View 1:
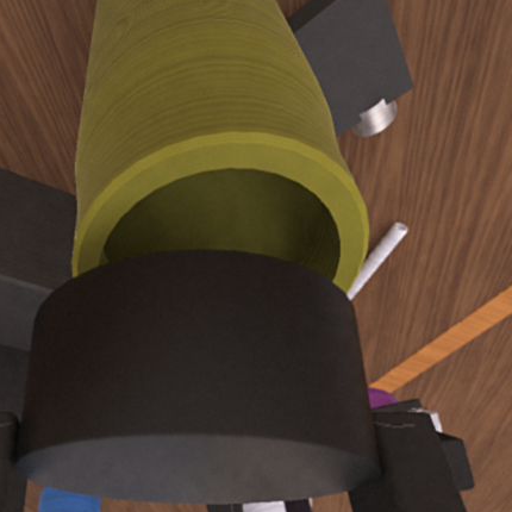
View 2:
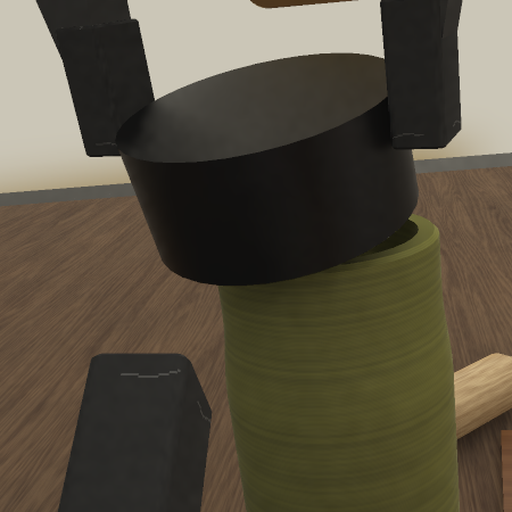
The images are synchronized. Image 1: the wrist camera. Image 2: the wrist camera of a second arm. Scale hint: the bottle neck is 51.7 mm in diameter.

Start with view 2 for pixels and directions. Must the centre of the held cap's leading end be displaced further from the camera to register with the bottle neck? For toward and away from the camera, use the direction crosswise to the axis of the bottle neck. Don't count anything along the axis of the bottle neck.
Yes
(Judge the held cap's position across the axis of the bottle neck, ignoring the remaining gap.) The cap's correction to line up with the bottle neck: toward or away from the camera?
Away
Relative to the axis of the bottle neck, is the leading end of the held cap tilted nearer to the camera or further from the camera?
Further
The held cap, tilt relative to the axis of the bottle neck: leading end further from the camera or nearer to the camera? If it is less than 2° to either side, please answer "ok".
Further
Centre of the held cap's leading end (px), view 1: (188, 344)
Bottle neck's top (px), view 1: (215, 280)
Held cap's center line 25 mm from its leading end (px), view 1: (189, 478)
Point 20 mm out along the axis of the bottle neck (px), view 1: (228, 368)
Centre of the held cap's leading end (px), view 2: (288, 213)
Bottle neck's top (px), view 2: (326, 234)
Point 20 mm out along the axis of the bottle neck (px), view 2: (316, 146)
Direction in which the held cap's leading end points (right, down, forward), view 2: [0.19, 0.82, 0.55]
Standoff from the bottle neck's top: 7 mm
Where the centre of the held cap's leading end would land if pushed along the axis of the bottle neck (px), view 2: (292, 246)
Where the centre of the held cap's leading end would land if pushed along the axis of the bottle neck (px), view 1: (185, 316)
